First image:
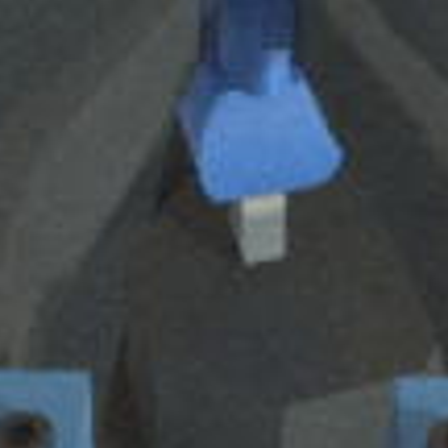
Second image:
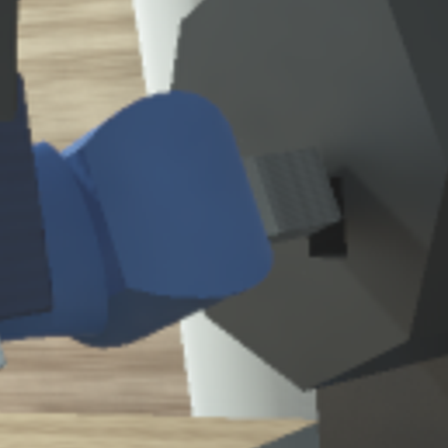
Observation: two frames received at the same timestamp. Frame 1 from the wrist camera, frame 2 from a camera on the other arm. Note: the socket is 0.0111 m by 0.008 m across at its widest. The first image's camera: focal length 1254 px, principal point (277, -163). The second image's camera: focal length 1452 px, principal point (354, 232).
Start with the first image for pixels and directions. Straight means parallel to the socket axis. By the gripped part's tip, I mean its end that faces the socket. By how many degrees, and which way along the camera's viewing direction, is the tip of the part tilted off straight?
2° toward the camera
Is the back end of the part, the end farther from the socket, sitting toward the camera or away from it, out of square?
Away from it
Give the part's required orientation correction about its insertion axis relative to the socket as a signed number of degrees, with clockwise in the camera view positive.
19°
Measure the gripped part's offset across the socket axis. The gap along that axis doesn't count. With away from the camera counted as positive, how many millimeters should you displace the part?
4 mm
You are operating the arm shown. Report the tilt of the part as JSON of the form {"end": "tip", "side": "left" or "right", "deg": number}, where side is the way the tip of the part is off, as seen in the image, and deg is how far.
{"end": "tip", "side": "right", "deg": 2}
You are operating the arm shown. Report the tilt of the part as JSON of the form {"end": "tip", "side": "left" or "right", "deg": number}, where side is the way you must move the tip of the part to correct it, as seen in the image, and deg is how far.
{"end": "tip", "side": "left", "deg": 2}
